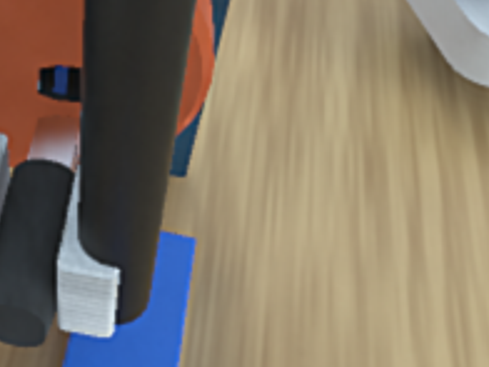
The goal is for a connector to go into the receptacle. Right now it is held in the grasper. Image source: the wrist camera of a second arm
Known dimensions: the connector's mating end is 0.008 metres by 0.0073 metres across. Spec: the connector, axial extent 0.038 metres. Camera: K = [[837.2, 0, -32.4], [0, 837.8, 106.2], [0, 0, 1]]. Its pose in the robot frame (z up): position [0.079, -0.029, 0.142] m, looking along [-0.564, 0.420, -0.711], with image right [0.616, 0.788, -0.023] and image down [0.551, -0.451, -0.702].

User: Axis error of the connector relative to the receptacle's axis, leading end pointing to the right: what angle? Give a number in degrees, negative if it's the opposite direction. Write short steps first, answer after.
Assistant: Leading end at (59,130)
30 mm back along its center line: (24,280)
If it were straight, that would be at (39,278)
The difference has a component of 15.2 px to the left
At about 6.82 px/mm, that's 15.2 / 6.82 = 2.2 mm
Its tail end leans asin(2.2 / 30) = 4° that way, so its leading end points to the right
Answer: 4

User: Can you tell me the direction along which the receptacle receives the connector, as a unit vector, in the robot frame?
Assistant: [-0.67, 0.74, 0.00]

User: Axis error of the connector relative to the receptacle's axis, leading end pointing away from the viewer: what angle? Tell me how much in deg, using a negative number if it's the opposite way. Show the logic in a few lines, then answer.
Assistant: Leading end at (59,130)
30 mm back along its center line: (24,280)
If it were straight, that would be at (39,278)
The difference has a component of 5.9 px away from the viewer
At about 3.76 px/mm, that's 5.9 / 3.76 = 1.6 mm
Its tail end leans asin(1.6 / 30) = 3° that way, so its leading end points toward the viewer
Answer: -3

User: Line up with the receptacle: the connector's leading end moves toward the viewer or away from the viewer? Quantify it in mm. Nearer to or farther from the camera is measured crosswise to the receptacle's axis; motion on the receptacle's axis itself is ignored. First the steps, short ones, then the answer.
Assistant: Leading end at (59,130), receptacle at (60,83)
Gap along the axis ≈ 10.7 mm
Pushed straight in, it lands at (65,87)
Its miss has a component of 2.9 px away from the viewer
Scale that way ≈ 4.02 px/mm
Offset = 2.9 / 4.02 = 0.7 mm
Answer: 0.7 mm toward

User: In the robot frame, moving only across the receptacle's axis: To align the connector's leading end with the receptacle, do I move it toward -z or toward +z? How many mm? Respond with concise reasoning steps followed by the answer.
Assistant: Move to the right ≈ -1.0 mm, along [0.74, 0.67, -0.04]
Move away from the viewer ≈ -0.7 mm, along [-0.03, -0.03, -1.00]
z: -1.0 × -0.04 + -0.7 × -1.0 = 0.7 mm
Answer: 0.7 mm +z

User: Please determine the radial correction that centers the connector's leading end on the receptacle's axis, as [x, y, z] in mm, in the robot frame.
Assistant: [-0.7, -0.7, 0.8]

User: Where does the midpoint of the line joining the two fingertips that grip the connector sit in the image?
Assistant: (33,260)

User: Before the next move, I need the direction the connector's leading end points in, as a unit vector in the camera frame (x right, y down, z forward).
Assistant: [0.25, -0.73, 0.64]

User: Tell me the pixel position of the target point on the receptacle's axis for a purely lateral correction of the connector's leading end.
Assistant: (54,126)
